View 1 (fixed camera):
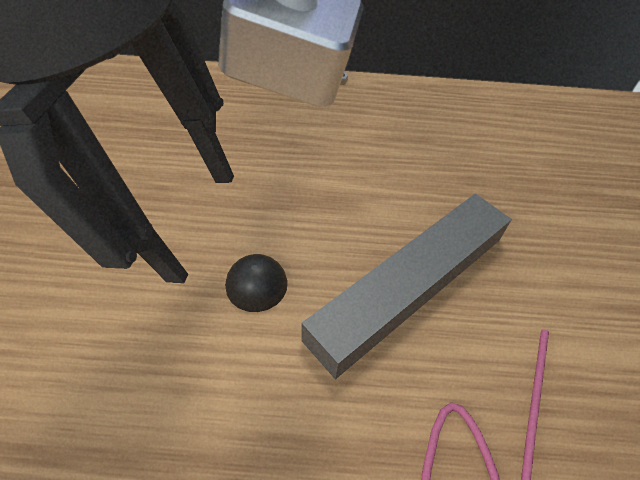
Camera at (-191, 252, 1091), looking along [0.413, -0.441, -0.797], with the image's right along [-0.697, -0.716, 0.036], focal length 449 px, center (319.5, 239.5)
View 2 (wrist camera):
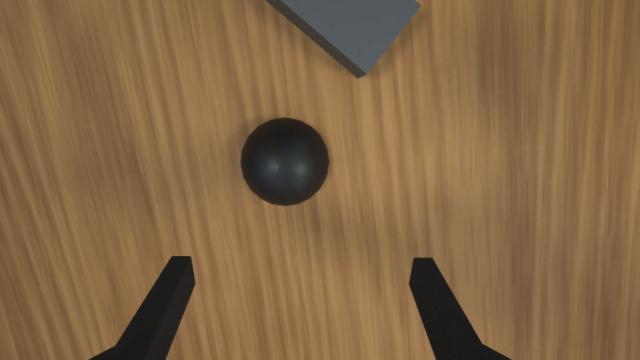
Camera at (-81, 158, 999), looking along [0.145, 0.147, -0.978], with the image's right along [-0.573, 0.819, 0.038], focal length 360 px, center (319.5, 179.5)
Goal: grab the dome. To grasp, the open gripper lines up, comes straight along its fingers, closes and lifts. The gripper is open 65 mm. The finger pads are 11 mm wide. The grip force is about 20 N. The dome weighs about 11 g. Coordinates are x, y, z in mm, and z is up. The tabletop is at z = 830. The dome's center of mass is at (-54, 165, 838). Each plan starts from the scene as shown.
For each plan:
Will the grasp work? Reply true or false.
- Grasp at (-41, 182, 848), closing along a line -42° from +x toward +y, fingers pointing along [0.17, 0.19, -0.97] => false
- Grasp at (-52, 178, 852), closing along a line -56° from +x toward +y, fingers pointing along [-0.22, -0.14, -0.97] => false
